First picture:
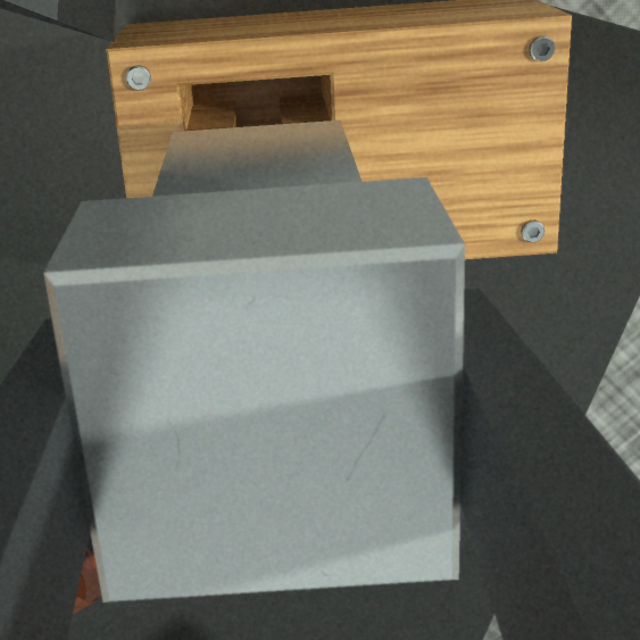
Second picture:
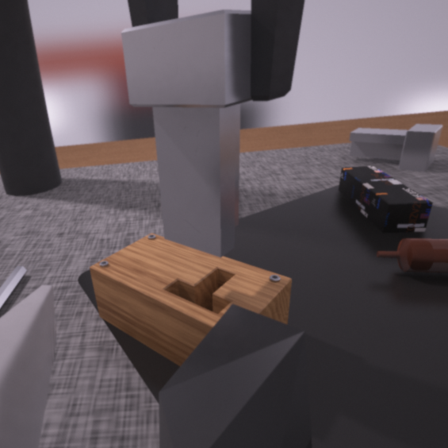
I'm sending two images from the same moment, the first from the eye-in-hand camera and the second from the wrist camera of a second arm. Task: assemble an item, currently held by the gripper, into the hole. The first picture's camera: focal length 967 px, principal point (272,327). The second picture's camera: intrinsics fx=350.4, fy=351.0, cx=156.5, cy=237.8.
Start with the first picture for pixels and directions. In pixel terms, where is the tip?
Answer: (262,206)

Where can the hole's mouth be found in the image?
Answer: (260,155)

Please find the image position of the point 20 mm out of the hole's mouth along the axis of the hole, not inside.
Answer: (261,185)

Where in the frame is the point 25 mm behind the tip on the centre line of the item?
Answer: (263,258)

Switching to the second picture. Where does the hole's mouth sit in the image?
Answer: (208,284)

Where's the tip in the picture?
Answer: (211,234)

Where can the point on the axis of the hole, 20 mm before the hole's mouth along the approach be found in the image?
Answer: (207,245)

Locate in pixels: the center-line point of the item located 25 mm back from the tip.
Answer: (209,177)

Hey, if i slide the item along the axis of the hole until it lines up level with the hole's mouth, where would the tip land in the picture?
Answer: (212,281)

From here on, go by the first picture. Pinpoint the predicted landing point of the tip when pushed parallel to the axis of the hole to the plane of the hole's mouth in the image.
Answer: (261,168)

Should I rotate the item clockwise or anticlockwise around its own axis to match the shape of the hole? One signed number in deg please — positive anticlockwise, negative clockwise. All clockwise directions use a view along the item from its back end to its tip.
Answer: 0.0

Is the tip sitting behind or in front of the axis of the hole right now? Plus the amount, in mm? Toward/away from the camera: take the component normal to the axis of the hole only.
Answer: 3 mm behind

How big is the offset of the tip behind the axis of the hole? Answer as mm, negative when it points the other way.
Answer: 3

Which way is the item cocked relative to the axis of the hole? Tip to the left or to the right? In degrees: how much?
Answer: 0.2° right

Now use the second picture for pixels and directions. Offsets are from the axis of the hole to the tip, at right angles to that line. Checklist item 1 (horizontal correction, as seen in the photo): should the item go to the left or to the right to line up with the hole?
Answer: Left

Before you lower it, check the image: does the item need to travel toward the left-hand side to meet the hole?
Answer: Yes
